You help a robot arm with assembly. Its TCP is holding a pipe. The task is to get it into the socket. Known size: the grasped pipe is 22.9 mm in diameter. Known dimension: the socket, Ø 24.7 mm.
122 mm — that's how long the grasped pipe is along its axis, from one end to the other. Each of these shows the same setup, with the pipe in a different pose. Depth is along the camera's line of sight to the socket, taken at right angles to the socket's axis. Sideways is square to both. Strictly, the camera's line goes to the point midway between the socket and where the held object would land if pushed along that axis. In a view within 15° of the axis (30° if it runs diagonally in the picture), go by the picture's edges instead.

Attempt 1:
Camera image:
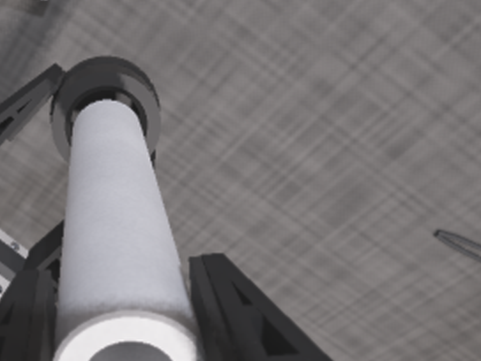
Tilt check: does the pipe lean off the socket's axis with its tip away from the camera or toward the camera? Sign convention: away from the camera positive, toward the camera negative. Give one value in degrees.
0
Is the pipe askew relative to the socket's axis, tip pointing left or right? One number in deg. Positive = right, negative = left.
0
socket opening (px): [105, 126]
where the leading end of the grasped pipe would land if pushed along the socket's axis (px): [105, 126]

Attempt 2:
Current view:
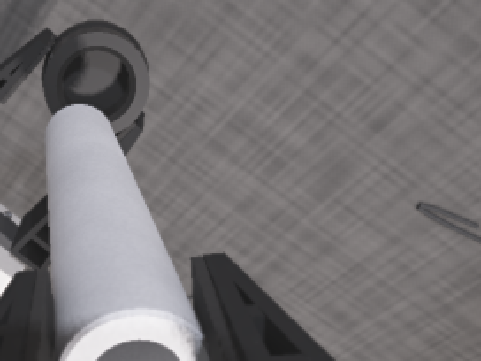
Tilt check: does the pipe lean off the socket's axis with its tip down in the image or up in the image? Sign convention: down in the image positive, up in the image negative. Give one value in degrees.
1
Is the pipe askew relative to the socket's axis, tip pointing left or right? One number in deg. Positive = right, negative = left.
-4
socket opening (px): [96, 86]
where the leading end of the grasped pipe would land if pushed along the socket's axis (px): [78, 121]

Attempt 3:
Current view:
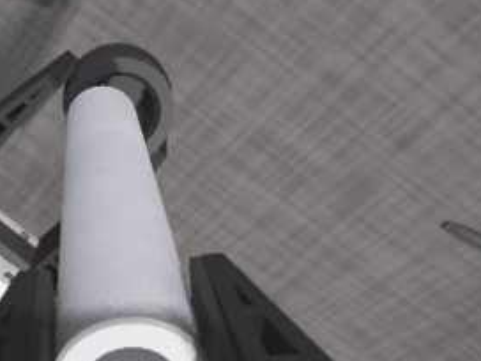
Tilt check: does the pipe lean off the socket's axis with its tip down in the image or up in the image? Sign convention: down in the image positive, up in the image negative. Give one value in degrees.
-3
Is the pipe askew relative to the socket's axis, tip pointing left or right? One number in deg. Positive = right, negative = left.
-1
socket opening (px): [119, 112]
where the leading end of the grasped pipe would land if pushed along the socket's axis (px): [101, 111]

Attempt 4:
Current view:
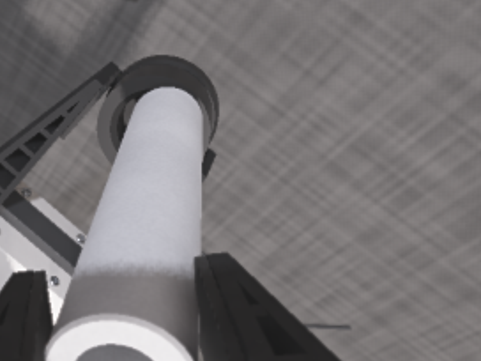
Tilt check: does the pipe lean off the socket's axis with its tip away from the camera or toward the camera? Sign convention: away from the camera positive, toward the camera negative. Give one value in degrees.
2
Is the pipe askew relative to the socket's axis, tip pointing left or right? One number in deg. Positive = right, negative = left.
-4
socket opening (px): [151, 131]
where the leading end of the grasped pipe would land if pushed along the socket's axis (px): [167, 120]

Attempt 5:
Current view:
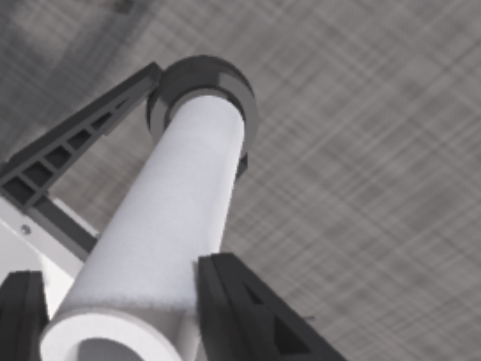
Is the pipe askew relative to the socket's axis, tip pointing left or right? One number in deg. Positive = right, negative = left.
11
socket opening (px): [203, 124]
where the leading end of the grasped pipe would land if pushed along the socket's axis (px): [201, 113]

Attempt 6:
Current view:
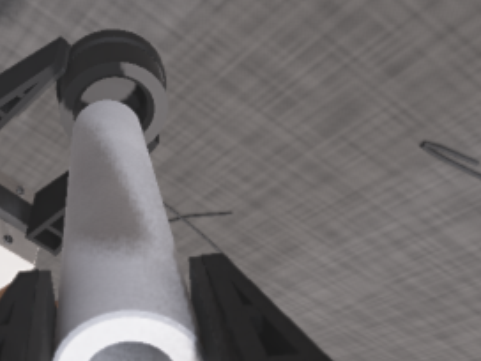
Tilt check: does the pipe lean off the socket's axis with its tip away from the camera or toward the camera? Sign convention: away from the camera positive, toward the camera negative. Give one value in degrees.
16
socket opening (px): [113, 111]
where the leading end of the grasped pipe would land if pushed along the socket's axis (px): [104, 112]
